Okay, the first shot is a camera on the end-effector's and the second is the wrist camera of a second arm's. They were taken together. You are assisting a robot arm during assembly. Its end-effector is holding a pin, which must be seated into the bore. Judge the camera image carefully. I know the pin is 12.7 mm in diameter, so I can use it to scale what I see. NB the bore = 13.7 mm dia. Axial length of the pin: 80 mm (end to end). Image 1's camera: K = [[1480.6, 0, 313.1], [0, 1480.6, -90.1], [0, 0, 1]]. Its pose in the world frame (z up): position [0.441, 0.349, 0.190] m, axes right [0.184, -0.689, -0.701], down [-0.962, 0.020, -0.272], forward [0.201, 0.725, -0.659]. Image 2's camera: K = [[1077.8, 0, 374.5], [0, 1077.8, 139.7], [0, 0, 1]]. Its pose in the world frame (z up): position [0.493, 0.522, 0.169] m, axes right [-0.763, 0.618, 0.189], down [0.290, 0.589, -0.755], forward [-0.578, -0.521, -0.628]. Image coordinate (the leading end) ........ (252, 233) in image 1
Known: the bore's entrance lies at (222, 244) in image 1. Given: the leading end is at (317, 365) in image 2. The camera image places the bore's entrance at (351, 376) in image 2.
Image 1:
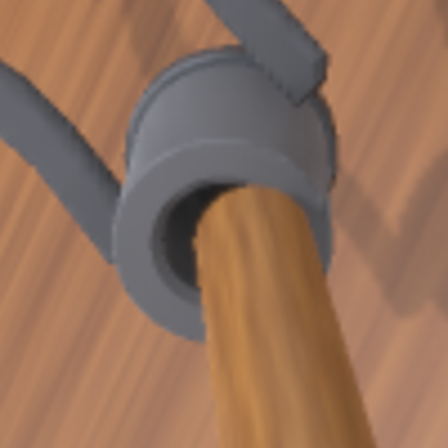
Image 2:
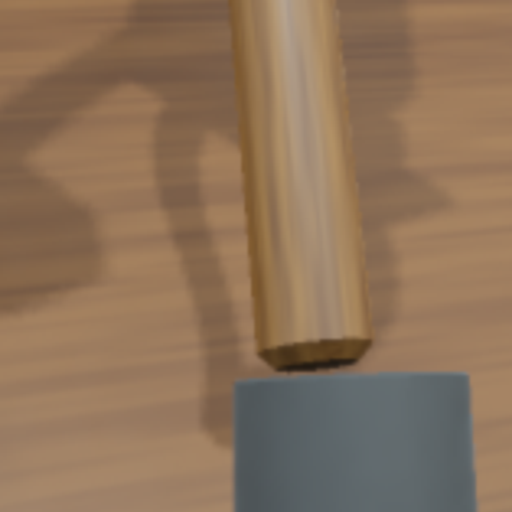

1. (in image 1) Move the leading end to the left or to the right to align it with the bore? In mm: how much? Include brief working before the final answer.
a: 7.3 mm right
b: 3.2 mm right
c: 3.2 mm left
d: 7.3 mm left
Leading end at (252, 233), bore at (222, 244)
Gap along the axis ≈ 1.3 mm
Pushed straight in, it lands at (252, 229)
Its miss has a component of 28.3 px to the right
Scale that way ≈ 8.98 px/mm
Offset = 28.3 / 8.98 = 3.2 mm
Answer: c

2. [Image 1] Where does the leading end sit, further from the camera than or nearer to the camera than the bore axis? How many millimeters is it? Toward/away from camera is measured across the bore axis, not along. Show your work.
Image 1: leading end at (252, 233), bore at (222, 244)
Image 2: leading end at (317, 365), bore at (351, 376)
Let g be the gap along the axis, d the offset away from image 1's camera, and s the offset to the right in image 1
s ≈ 3.2 mm
In image 1 it looks -1.4 mm out along the axis: 0.42 g + 0.91 d - 0.02 s = -1.4
In image 2 it looks 1.2 mm out along the axis: 1.0 g - 0.01 d - 0.02 s = 1.2
Solving: g = 1.2 mm, d = -2.0 mm
Answer: Nearer, 2.0 mm
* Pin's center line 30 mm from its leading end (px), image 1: (281, 371)
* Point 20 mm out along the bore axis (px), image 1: (214, 330)
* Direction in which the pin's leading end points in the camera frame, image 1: [-0.13, -0.20, 0.97]
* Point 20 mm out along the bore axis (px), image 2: (345, 190)
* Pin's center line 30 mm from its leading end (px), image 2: (292, 103)
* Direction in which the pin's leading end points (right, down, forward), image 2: [0.11, 0.94, -0.31]
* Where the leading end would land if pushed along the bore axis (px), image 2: (317, 378)
